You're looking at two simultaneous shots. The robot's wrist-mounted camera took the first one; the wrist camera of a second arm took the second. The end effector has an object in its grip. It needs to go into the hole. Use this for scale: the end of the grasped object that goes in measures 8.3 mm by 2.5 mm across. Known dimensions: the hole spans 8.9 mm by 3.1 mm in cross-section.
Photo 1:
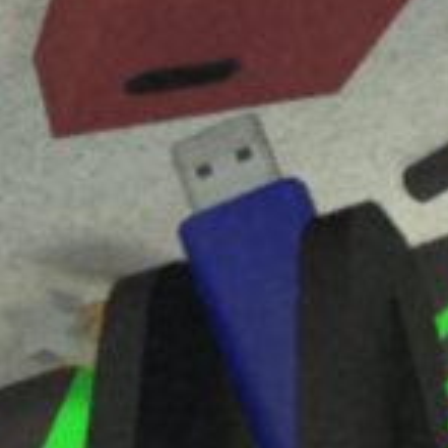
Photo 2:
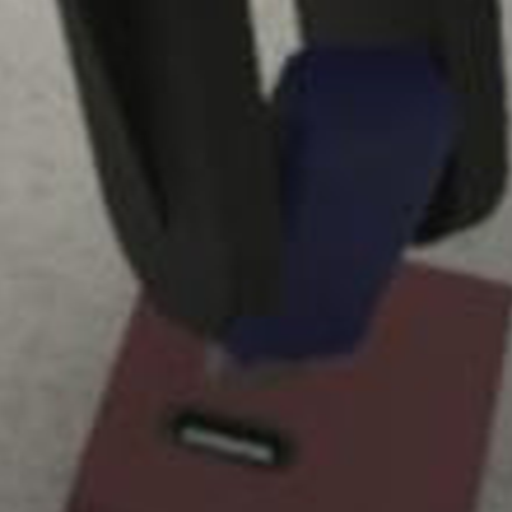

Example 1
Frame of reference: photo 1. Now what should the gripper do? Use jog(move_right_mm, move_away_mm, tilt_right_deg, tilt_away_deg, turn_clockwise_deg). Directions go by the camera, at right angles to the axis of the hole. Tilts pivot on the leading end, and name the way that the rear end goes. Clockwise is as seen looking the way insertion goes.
jog(-1.2, 0.8, -4, -4, 27)

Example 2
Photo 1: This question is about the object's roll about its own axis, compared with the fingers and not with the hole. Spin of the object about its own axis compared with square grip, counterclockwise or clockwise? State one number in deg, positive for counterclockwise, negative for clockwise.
-17

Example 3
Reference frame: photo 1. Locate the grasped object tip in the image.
[212, 130]

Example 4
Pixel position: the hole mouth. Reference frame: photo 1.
[183, 77]

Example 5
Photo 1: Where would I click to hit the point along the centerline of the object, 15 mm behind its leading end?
[275, 293]

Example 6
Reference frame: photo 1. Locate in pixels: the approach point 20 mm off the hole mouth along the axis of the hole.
[246, 292]

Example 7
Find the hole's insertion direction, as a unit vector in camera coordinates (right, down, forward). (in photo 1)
[-0.28, -0.90, 0.34]

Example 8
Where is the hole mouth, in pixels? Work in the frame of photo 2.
[229, 436]

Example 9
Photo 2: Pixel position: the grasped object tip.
[255, 377]

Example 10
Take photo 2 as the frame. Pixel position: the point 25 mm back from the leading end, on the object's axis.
[351, 138]

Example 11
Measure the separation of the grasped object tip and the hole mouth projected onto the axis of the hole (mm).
6 mm

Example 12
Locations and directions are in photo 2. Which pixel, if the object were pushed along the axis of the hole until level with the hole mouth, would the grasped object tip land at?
[242, 428]

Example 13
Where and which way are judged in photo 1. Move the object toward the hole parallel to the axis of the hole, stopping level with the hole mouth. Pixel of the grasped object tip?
[195, 70]
